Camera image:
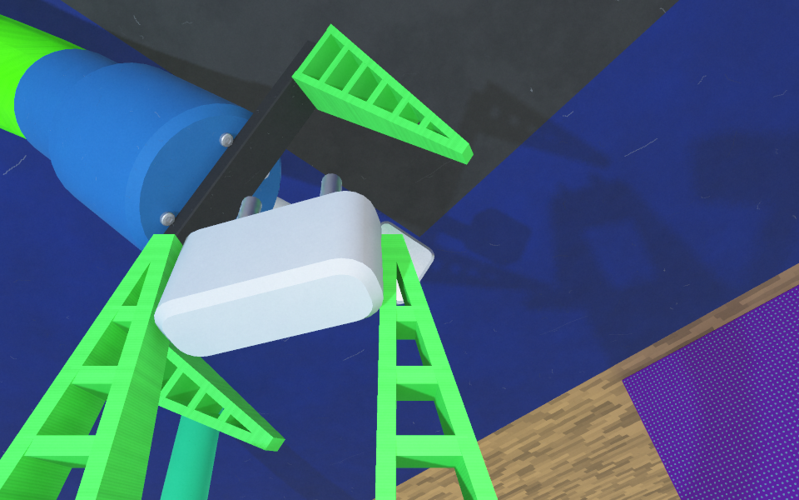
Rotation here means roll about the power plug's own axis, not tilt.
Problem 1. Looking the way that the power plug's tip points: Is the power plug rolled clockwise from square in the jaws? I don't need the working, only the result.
No
